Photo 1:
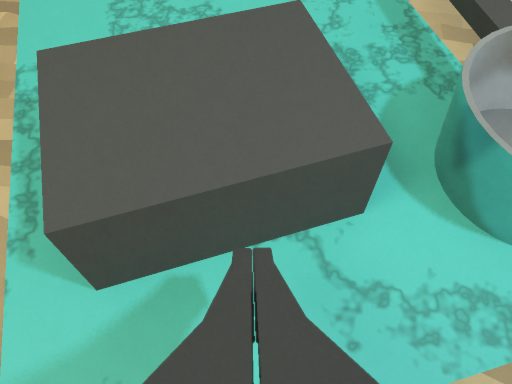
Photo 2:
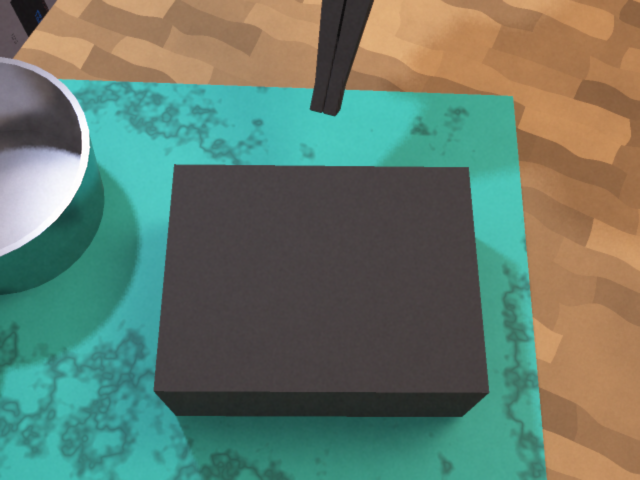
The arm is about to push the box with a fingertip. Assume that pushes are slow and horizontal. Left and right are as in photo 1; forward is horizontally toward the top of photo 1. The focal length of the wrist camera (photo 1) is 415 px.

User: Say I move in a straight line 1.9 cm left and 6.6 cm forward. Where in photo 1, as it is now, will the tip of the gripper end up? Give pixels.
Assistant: [214, 139]

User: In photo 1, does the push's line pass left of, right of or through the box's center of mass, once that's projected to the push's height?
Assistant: Through it

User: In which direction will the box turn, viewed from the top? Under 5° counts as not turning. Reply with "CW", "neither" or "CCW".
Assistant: neither
